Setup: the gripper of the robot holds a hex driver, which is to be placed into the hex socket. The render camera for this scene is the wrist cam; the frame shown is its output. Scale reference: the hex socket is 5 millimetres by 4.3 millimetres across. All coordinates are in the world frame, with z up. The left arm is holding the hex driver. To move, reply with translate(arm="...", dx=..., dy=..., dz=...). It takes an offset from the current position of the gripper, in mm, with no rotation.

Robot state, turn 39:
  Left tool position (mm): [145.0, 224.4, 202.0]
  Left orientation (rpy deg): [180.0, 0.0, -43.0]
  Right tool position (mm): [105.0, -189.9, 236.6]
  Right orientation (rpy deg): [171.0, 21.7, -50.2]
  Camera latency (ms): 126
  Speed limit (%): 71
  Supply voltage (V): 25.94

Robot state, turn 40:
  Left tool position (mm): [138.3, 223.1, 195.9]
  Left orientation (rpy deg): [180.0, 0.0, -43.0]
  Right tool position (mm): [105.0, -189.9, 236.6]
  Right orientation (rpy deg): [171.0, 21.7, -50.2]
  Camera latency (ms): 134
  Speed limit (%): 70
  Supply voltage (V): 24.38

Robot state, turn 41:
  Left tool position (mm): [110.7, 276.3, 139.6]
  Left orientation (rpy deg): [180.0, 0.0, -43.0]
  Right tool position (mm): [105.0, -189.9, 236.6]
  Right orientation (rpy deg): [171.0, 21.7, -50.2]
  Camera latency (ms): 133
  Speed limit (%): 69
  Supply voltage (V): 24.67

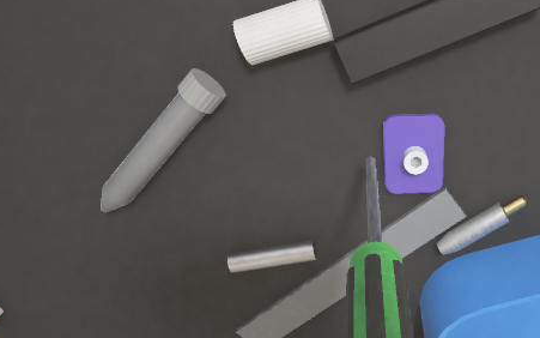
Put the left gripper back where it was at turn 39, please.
translate(arm="left", dx=34.3, dy=-51.9, dz=62.4)

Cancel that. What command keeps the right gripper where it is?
translate(arm="right", dx=0.0, dy=0.0, dz=0.0)
